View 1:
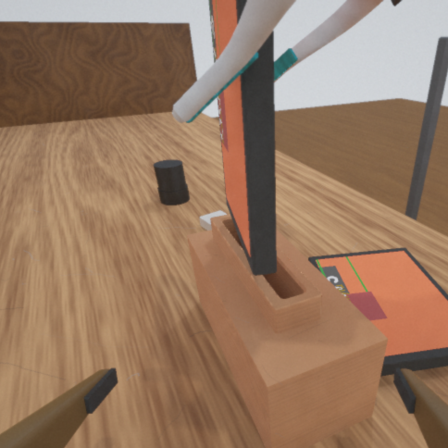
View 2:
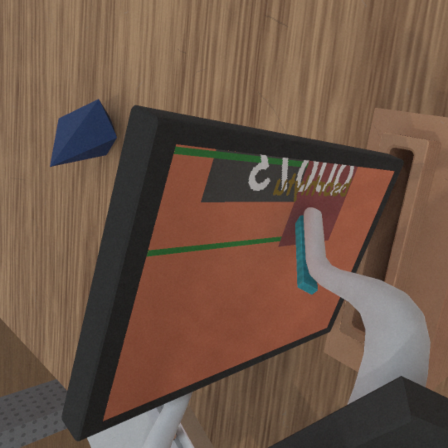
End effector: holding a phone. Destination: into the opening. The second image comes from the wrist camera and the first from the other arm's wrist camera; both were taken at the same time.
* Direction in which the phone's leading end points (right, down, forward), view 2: [0.62, -0.04, 0.78]
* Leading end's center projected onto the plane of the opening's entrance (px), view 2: (369, 244)
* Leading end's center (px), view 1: (246, 232)

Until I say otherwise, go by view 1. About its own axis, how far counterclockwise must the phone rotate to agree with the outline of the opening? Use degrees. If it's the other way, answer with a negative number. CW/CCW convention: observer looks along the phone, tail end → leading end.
10

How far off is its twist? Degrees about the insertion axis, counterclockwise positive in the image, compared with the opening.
-10
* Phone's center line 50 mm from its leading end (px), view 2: (268, 262)
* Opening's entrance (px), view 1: (256, 249)

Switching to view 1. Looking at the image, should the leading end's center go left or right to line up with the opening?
Right

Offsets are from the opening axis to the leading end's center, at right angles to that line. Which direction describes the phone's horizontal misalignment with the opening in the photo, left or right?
Left

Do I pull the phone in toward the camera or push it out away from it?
Push it out away from the camera, 3 mm.

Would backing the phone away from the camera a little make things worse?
No
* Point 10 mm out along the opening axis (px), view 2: (365, 247)

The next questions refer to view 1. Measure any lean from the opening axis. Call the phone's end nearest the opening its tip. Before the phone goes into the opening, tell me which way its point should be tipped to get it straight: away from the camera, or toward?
Away

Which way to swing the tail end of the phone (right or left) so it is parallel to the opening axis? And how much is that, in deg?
Left, 1 degree

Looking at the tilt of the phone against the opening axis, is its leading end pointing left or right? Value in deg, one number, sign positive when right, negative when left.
-1
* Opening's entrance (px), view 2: (379, 244)
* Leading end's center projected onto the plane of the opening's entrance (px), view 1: (248, 252)
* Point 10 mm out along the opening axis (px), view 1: (254, 228)

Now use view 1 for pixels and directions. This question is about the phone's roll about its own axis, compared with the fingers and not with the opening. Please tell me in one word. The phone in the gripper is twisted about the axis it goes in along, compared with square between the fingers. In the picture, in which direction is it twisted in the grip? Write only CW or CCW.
CCW
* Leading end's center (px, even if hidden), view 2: (356, 247)
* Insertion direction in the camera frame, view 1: [0.01, 0.82, 0.57]
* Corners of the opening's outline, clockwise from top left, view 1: (220, 219), (239, 215), (305, 291), (281, 298)
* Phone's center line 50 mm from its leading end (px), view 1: (238, 94)
